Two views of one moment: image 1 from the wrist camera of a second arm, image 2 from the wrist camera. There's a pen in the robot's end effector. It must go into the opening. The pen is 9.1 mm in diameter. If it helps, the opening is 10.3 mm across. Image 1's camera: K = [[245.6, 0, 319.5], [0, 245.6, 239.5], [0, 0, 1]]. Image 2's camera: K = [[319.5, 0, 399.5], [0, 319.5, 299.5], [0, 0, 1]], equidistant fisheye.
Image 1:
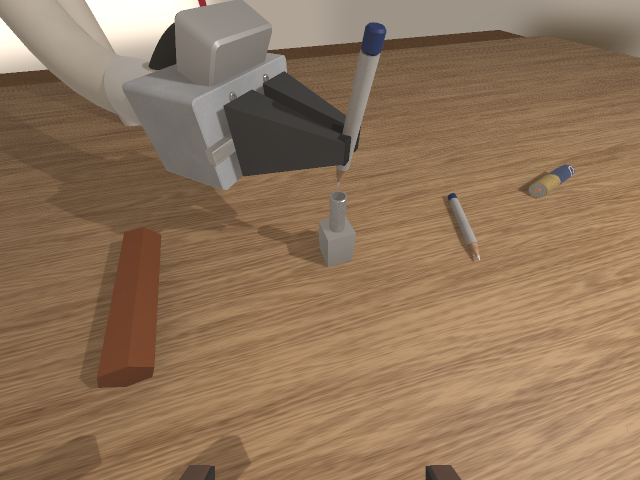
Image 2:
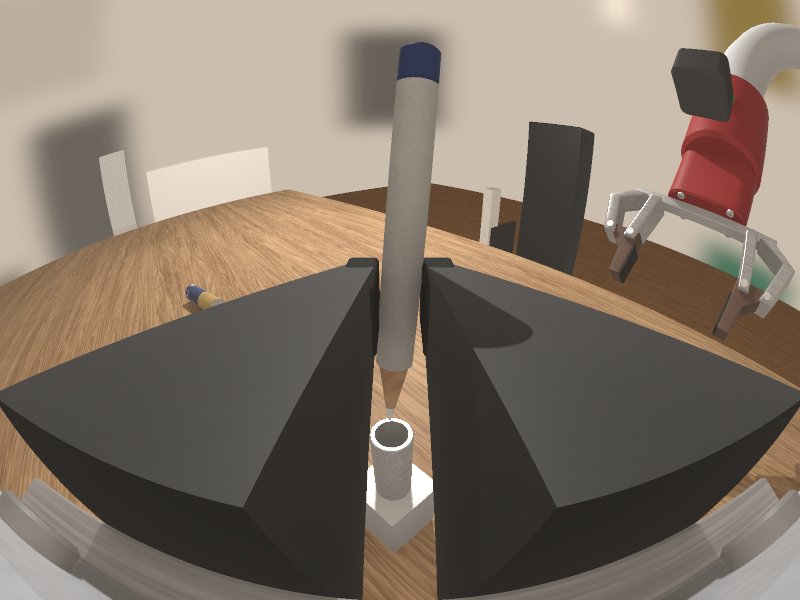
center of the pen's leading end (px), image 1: (337, 185)
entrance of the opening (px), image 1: (338, 196)
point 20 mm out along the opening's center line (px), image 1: (339, 173)
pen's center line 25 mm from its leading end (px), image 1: (344, 158)
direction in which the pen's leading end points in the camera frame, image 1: [-0.11, 0.52, 0.84]
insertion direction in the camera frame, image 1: [0.02, 0.65, 0.76]
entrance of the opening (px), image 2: (391, 433)
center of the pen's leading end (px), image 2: (389, 419)
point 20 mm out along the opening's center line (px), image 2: (390, 387)
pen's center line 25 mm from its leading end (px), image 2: (396, 339)
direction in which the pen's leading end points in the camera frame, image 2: [-0.08, 0.94, 0.32]
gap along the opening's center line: 9 mm
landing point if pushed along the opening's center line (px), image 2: (390, 437)
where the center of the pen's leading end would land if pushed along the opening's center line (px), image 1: (337, 195)
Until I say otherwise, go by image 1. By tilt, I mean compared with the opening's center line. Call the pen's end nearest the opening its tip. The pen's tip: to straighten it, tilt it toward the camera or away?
Toward, by 8°.
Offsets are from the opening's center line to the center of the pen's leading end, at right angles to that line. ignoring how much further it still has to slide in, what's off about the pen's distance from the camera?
it's too far
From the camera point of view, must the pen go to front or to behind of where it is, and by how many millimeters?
To front, 1 mm
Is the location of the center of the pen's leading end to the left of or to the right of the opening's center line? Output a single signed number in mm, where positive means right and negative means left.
-1
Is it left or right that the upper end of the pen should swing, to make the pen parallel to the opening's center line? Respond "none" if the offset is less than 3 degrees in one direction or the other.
left
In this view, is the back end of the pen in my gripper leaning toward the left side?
No
